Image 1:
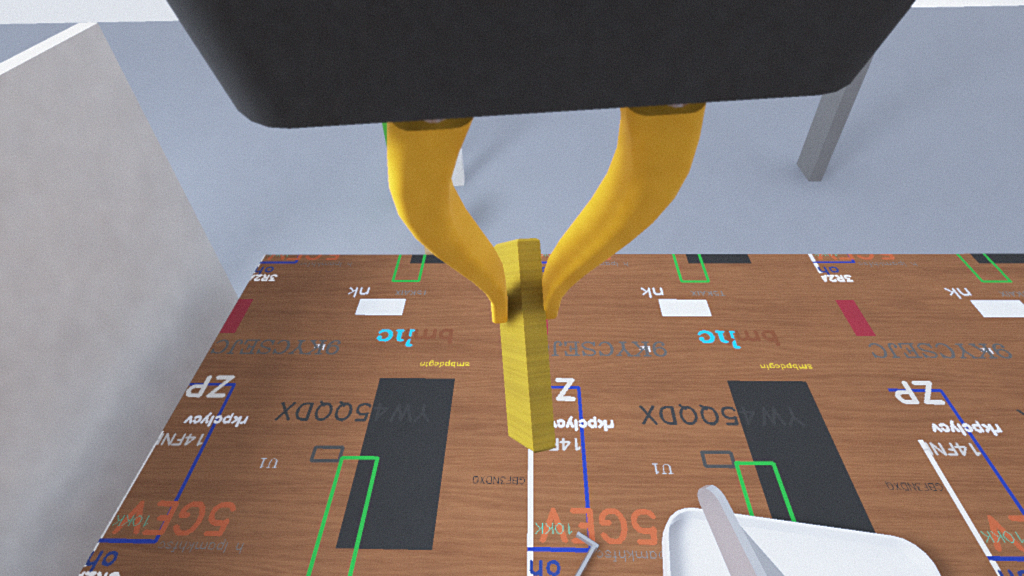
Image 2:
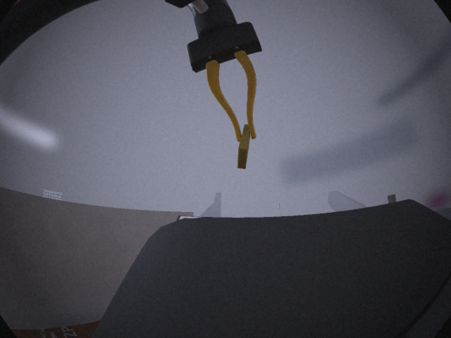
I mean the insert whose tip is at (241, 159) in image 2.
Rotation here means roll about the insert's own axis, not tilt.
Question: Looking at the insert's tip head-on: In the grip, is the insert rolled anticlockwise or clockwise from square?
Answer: Clockwise
